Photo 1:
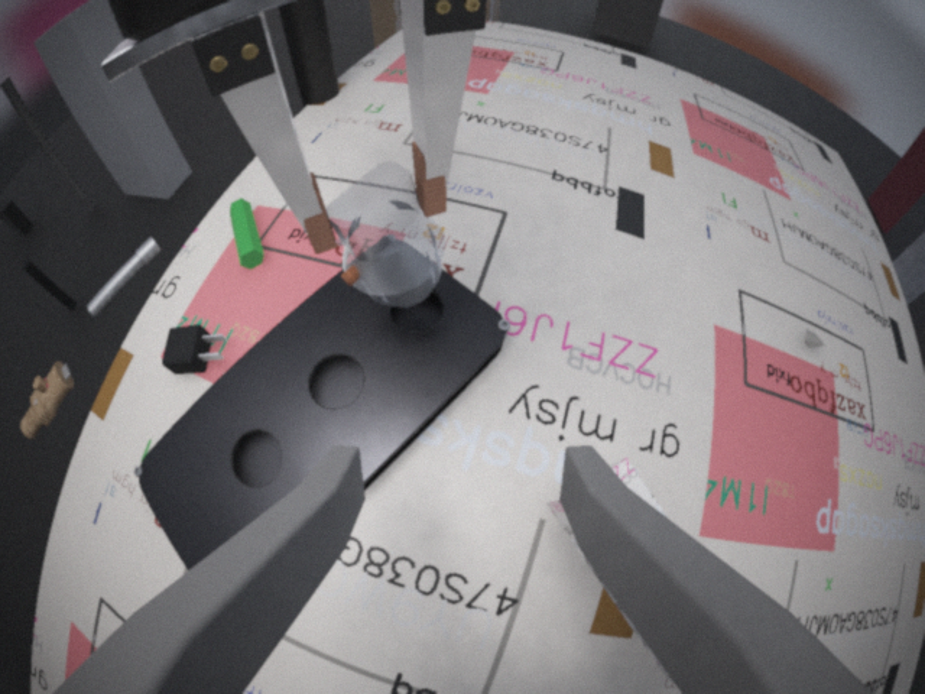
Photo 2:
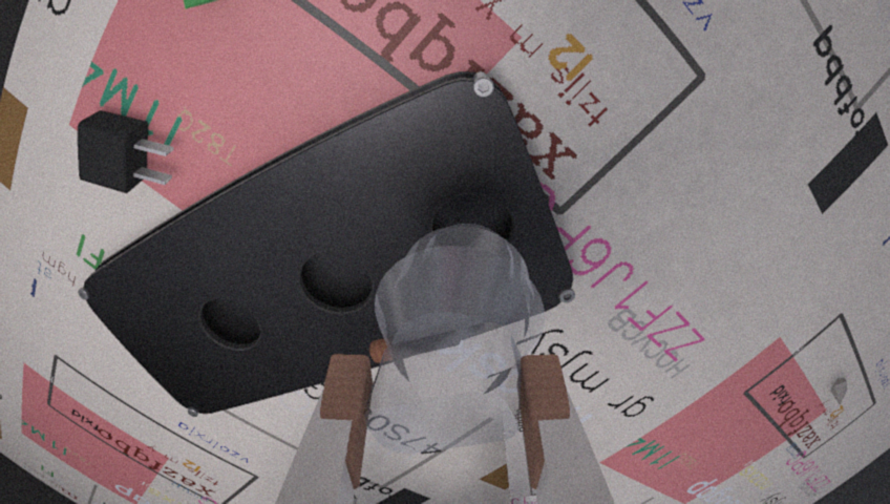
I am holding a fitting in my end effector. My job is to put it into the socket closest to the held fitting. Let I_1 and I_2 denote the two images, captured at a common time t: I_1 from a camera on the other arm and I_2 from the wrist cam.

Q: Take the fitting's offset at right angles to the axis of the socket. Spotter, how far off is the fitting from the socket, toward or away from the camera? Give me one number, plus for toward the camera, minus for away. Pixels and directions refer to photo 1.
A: -1.3 mm
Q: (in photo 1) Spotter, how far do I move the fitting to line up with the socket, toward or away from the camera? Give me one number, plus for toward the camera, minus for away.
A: +1.3 mm
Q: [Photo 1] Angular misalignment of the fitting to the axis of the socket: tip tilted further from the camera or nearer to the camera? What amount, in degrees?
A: Further, 2°
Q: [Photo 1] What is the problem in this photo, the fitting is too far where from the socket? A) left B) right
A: A
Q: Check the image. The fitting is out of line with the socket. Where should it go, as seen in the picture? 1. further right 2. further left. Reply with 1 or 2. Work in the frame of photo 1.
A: 1
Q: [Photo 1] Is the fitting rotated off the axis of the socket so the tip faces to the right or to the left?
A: Right
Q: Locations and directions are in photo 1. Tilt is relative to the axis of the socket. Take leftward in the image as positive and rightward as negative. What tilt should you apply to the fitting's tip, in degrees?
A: 8°
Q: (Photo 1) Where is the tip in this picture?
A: (406, 282)
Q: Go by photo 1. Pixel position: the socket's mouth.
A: (416, 307)
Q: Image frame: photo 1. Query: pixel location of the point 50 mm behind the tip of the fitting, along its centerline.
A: (379, 219)
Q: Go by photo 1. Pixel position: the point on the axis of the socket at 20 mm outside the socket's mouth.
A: (413, 287)
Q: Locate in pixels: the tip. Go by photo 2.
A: (468, 261)
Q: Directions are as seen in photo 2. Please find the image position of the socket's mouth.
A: (472, 231)
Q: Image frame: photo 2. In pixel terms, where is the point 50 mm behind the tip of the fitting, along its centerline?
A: (448, 374)
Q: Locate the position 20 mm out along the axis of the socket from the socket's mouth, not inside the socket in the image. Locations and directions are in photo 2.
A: (475, 261)
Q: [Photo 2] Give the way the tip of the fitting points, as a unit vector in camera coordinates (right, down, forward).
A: [0.14, -0.54, 0.83]
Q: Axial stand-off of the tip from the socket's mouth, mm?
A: 22.7 mm
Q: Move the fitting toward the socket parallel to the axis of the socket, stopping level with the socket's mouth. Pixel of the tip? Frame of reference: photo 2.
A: (466, 226)
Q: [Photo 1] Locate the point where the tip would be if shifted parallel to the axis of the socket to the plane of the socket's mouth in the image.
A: (411, 306)
